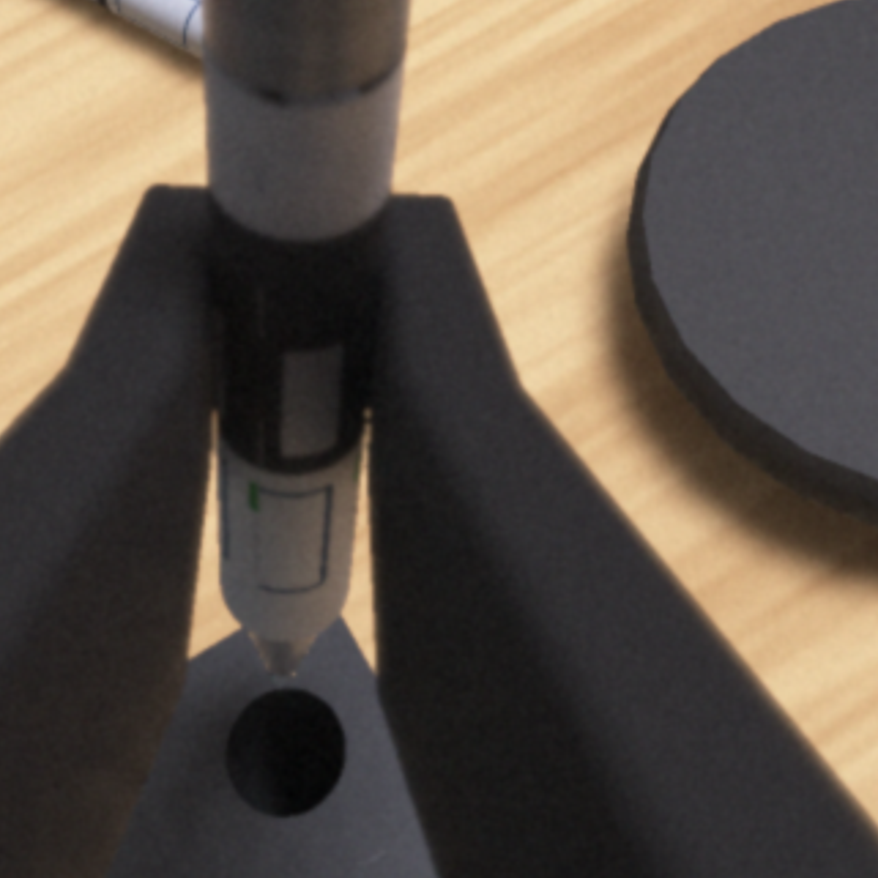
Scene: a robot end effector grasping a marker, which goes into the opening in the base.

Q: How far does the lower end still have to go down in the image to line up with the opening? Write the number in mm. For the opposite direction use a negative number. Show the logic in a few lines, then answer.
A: Lower end at [280, 682], opening at [285, 751]
Gap along the axis ≈ 2.8 mm
Pushed straight in, it lands at [286, 691]
Its miss has a component of 59.7 px up in the image
Scale that way ≈ 10.54 px/mm
Offset = 59.7 / 10.54 = 5.7 mm
=> 5.7

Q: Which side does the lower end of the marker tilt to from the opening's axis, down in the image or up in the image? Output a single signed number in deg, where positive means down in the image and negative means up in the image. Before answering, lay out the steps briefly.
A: Lower end at [280, 682]
50 mm back along its center line: [290, 415]
If it were straight, that would be at [136, 477]
The difference has a component of 55.6 px up in the image
At about 12.54 px/mm, that's 55.6 / 12.54 = 4.4 mm
Its tail end leans asin(4.4 / 50) = 5° that way, so its lower end points down in the image
=> 5

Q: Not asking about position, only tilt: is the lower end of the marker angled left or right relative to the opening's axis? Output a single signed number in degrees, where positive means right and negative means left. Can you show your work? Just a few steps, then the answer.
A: Lower end at [280, 682]
50 mm back along its center line: [290, 415]
If it were straight, that would be at [136, 477]
The difference has a component of 148.8 px right
At about 13.11 px/mm, that's 148.8 / 13.11 = 11.4 mm
Its tail end leans asin(11.4 / 50) = 13° that way, so its lower end points left
=> -13

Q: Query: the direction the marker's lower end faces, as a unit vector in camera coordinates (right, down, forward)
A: [-0.01, 0.68, 0.73]

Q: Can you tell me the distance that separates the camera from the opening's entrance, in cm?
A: 16.6 cm

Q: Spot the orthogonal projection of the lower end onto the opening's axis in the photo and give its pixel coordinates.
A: [279, 743]

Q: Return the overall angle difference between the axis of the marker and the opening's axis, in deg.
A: 14
